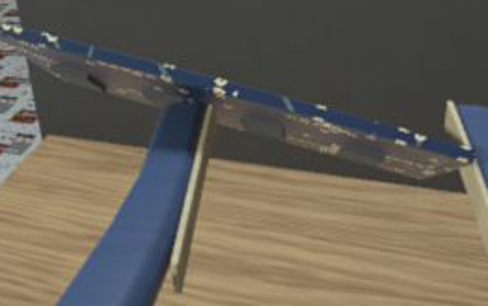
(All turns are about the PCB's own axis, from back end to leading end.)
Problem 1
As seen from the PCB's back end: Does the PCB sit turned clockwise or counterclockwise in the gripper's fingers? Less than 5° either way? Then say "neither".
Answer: Clockwise
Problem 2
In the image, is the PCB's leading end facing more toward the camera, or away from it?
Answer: Away
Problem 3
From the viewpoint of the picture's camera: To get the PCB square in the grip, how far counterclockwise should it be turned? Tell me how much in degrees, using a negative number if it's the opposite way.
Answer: 15
